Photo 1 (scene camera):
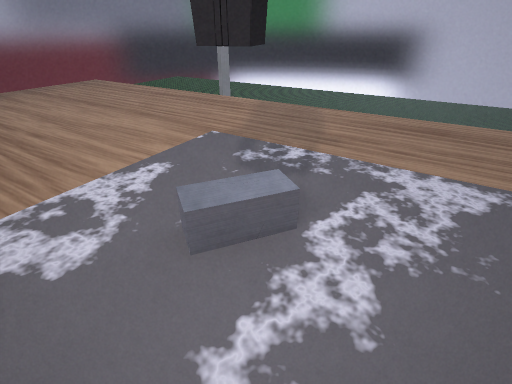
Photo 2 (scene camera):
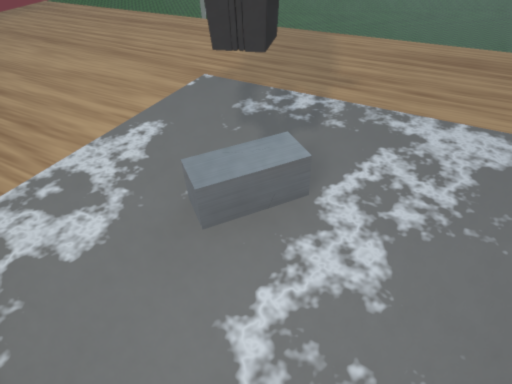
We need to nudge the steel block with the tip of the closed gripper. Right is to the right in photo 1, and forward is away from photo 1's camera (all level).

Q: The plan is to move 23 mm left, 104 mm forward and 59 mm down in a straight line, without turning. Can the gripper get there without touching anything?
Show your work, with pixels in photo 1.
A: Path of the gripper's tip: (232, 44) to (213, 133)
Height above the table: 97 mm to 38 mm
Nothing is in the way.
Answer: Yes
